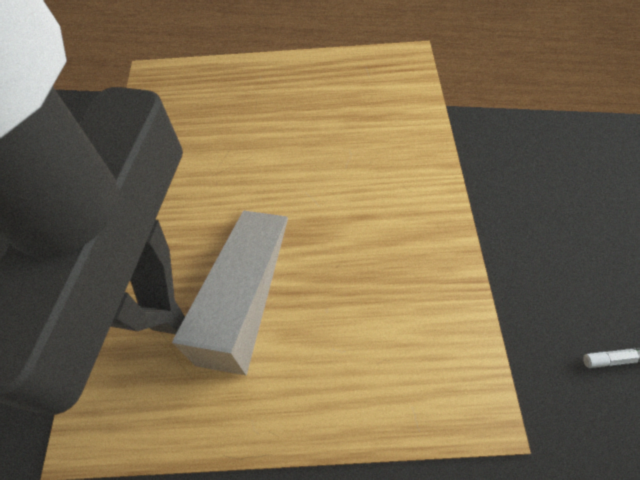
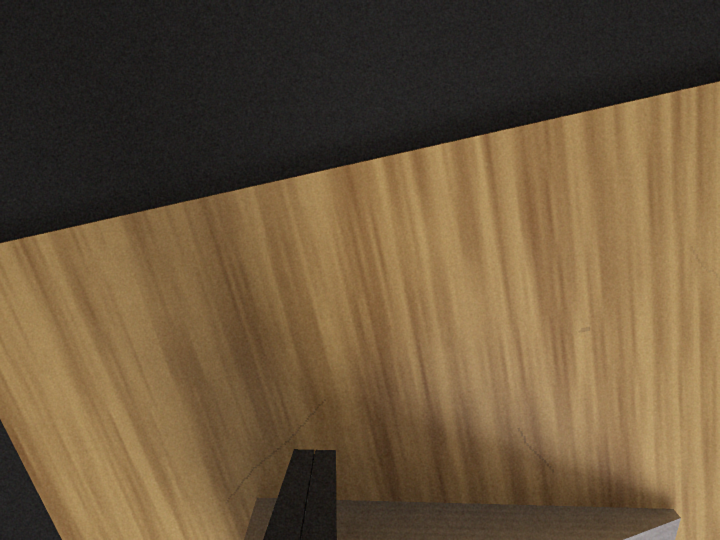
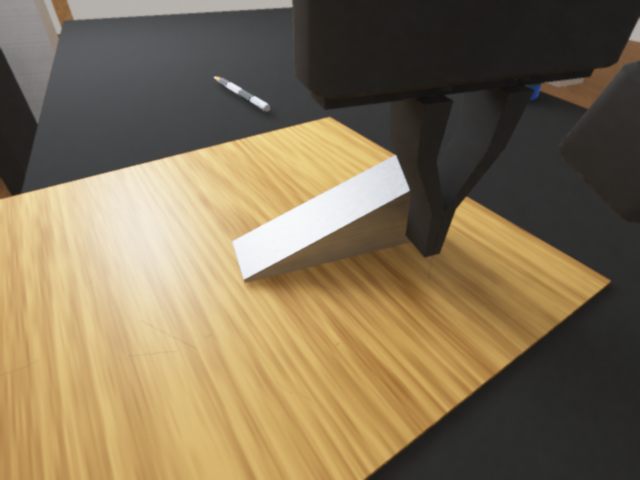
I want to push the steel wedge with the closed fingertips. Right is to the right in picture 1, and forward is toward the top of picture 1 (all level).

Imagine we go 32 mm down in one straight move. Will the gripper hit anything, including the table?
Yes
